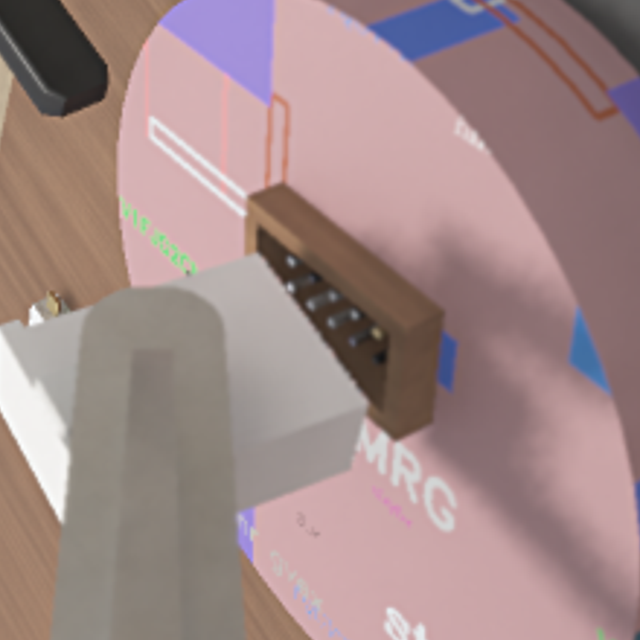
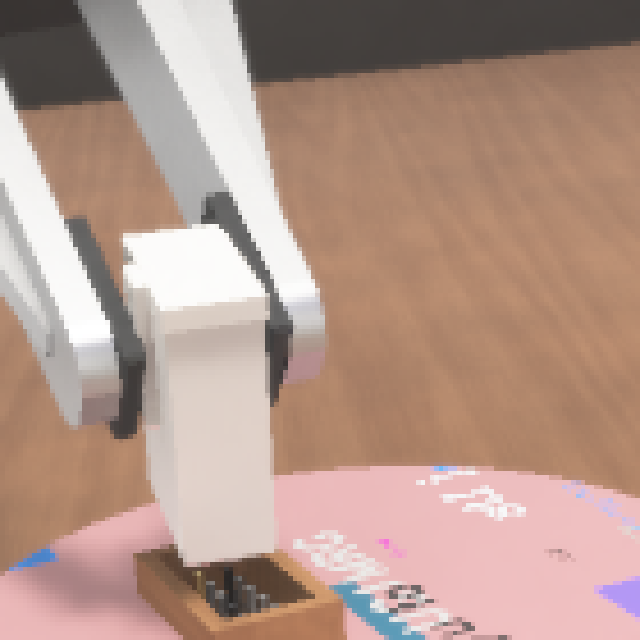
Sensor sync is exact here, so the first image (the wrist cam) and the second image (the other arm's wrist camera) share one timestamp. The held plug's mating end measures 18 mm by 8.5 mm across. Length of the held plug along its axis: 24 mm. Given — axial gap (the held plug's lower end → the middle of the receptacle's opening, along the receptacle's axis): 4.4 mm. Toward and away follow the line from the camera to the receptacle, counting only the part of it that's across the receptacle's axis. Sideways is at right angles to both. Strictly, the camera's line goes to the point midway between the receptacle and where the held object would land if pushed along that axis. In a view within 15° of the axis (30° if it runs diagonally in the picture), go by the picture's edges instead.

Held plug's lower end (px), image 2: (211, 518)
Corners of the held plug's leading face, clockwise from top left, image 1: (260, 251), (371, 403), (354, 468), (248, 317)
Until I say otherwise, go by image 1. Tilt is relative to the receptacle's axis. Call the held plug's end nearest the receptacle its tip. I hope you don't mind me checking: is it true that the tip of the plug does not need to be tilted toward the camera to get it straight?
Yes
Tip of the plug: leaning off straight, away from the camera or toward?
Toward
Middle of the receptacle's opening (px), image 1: (318, 316)
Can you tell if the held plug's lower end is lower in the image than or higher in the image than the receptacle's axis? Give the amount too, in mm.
Lower, 2.8 mm
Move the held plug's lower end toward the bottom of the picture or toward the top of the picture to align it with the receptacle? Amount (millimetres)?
Up, 2.8 mm
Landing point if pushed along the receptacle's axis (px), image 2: (216, 562)
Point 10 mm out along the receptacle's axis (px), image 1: (225, 358)
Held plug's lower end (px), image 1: (306, 357)
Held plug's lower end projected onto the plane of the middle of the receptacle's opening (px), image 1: (347, 338)
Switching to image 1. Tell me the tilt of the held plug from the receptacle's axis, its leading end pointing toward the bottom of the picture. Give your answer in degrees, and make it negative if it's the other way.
5
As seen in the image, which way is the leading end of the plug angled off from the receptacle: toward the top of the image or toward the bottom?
bottom
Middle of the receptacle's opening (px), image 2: (233, 575)
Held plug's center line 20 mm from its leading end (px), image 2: (195, 312)
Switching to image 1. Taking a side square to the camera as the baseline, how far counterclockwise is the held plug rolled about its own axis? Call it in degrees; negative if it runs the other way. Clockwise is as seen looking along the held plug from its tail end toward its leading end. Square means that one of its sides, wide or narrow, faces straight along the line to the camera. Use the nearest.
34
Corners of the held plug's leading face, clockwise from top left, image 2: (150, 485), (235, 472), (277, 554), (185, 569)
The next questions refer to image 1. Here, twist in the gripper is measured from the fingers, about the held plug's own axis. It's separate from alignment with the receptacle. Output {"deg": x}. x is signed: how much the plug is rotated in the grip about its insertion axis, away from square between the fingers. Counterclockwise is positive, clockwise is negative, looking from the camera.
{"deg": -10}
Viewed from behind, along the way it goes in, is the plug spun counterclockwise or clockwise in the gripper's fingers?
clockwise
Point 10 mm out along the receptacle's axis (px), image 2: (223, 473)
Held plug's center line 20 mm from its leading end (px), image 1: (92, 433)
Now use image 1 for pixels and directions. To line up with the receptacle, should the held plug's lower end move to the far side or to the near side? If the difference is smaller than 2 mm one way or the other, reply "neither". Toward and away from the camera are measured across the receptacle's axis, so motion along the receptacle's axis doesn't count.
Far side
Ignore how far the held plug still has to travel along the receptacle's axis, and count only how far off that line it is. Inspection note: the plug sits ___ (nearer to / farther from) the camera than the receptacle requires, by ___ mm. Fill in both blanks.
Nearer to, 2.9 mm
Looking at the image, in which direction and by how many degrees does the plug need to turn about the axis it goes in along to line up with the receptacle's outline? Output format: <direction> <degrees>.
counterclockwise 10
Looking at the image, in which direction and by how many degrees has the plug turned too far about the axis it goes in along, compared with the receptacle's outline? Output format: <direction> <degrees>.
clockwise 10
